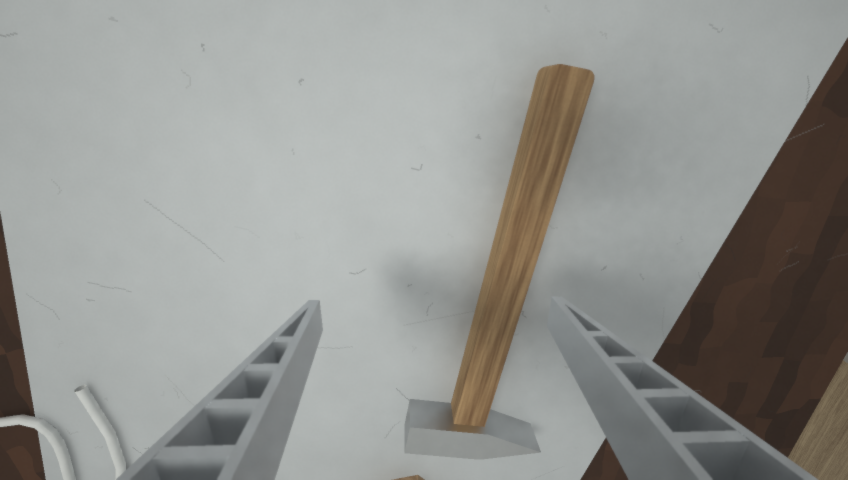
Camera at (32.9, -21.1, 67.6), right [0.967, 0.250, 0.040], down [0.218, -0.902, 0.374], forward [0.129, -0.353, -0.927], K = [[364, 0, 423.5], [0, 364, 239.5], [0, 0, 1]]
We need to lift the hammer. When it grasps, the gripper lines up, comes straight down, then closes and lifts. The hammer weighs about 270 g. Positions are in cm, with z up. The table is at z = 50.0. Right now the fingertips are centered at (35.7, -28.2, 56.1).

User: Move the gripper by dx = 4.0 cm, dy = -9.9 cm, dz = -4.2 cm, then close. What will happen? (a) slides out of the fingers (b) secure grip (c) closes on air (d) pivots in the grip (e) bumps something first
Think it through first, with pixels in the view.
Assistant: Open fingertips: (380, 427) and (524, 424)
Their height above the table: 1.9 cm
Way in: clear.
The fingers overlap it by 0.2 cm from their tips.
They meet a corner or a slope.
That's too steep for friction to hold.
Answer: a
